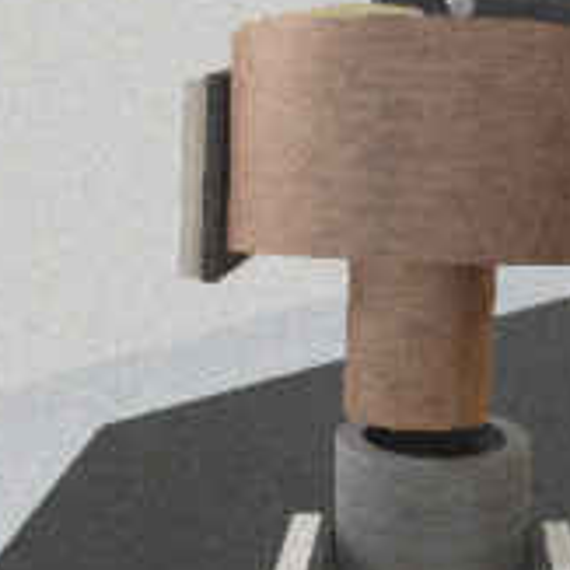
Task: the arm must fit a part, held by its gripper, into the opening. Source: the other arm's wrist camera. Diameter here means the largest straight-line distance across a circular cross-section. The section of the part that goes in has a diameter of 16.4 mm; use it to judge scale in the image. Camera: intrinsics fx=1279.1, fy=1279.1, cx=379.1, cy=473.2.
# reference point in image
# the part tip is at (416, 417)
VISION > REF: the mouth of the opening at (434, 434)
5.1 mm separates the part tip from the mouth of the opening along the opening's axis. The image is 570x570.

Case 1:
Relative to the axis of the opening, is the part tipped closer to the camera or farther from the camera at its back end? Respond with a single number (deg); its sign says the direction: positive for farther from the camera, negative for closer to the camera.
+9
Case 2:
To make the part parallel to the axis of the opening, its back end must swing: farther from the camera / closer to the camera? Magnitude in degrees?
9° closer
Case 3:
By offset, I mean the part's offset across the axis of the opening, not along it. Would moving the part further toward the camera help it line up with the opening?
No
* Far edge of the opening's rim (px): (434, 412)
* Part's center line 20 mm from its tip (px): (423, 237)
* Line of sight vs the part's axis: 81°
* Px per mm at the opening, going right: 8.3
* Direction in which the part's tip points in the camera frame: [-0.03, 0.98, 0.20]
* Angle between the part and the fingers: 79°
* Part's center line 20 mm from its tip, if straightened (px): (422, 239)
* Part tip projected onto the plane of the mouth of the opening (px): (415, 460)
